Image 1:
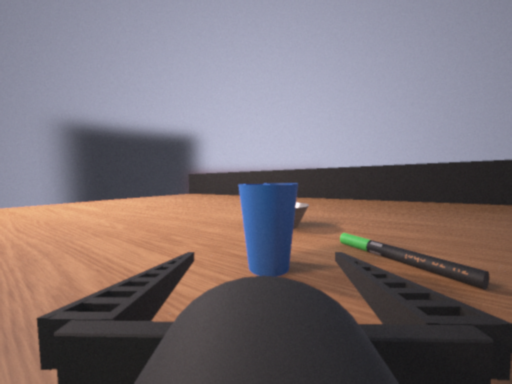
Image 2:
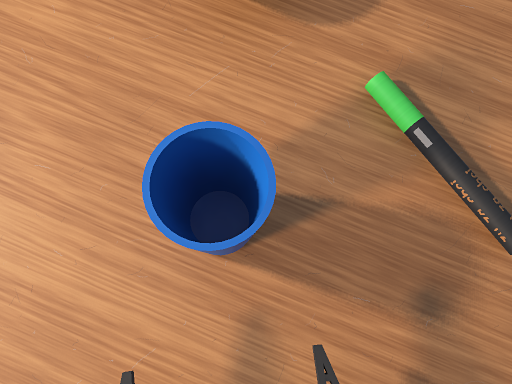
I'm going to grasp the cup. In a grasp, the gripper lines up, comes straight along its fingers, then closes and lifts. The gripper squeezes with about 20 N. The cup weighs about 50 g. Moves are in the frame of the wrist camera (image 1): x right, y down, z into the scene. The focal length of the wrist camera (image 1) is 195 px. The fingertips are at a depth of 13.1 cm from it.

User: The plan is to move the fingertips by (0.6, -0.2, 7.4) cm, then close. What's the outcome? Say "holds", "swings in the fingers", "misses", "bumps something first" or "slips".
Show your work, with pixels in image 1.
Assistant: Open fingertips: (222, 231) and (312, 231)
Their height above the table: 4.2 cm
Way in: clear.
The fingers overlap it by 2.0 cm from their tips.
Width at the pads: 5.0 cm
Once gripped, the pads press on it about 20° from head-on.
Weight: about 50 g
Center of mass: (268, 227)
The pads can hold that.
Answer: holds

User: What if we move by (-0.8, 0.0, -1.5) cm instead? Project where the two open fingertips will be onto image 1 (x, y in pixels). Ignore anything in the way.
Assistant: (174, 264) and (332, 264)

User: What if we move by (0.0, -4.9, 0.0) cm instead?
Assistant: (194, 184) and (334, 182)

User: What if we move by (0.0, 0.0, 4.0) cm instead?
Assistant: (208, 241) and (316, 240)

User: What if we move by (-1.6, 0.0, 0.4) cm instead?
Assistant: (172, 254) and (308, 254)

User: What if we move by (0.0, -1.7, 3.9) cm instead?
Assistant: (208, 222) and (316, 222)

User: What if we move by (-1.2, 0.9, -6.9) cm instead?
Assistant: (92, 352) and (387, 357)

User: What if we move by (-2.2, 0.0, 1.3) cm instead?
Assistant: (170, 250) and (297, 250)

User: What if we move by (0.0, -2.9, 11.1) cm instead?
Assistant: (222, 203) and (298, 203)
